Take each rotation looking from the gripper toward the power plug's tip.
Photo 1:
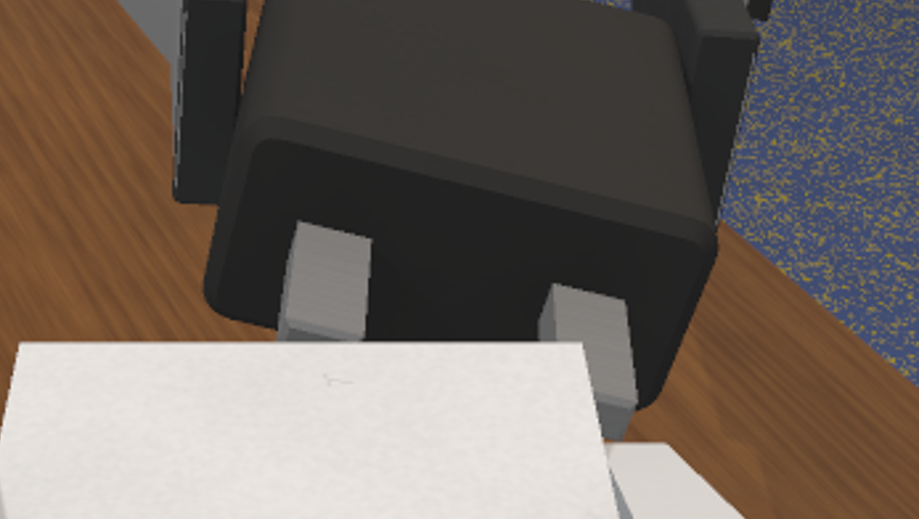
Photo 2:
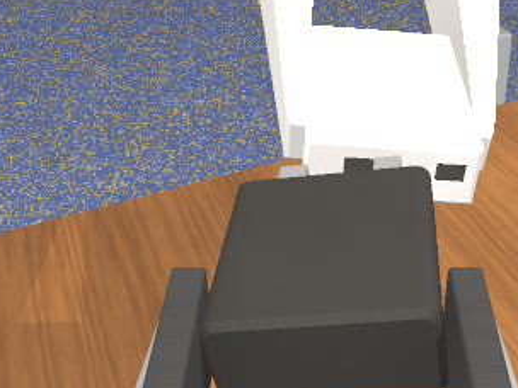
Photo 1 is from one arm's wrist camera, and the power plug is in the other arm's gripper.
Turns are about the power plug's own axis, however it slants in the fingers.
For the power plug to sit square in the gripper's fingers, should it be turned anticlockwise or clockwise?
Clockwise
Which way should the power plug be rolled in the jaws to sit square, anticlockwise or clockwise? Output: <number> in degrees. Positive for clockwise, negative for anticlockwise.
9
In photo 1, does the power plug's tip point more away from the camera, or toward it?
Toward
